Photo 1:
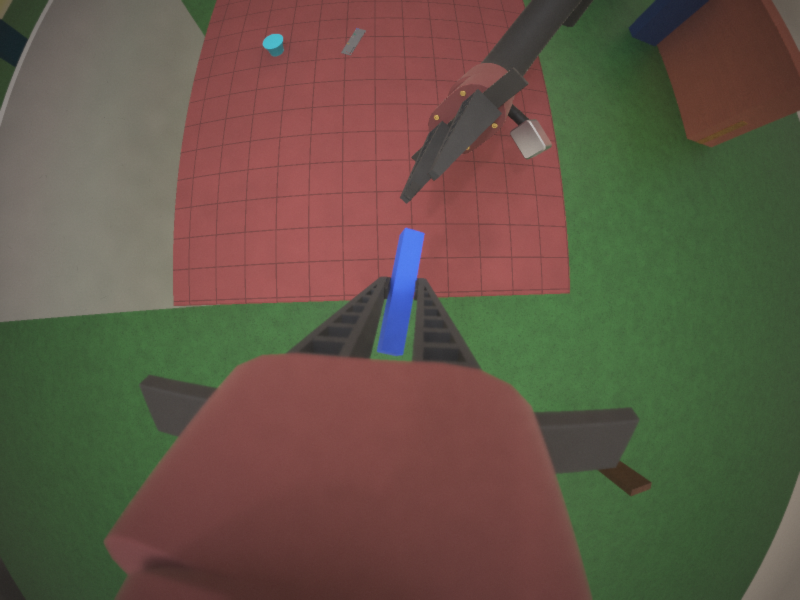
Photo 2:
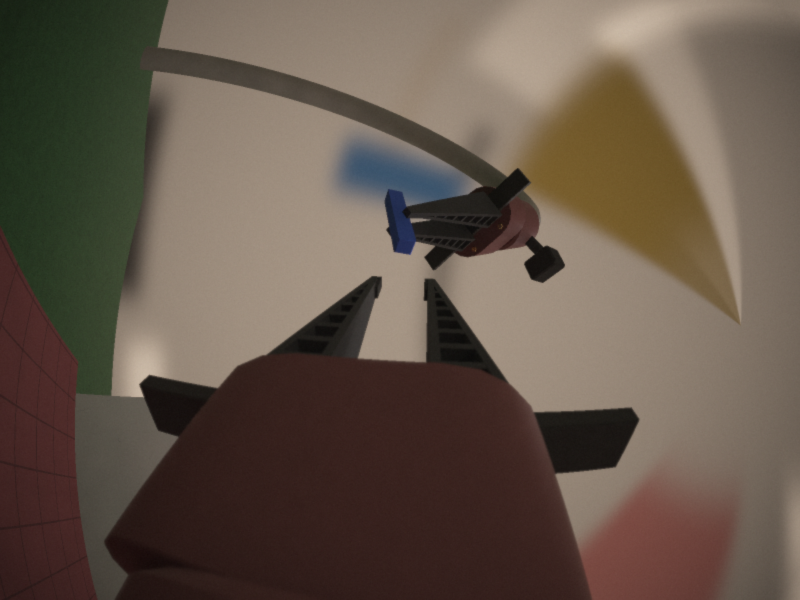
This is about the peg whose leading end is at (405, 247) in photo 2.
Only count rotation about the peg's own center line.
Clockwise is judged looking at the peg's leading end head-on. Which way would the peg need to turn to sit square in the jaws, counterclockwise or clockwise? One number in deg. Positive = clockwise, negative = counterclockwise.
19

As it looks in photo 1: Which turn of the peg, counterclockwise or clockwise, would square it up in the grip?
Counterclockwise

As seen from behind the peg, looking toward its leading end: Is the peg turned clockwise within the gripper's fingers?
Yes

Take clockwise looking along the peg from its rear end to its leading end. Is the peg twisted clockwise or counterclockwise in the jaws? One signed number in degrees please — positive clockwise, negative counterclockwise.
19
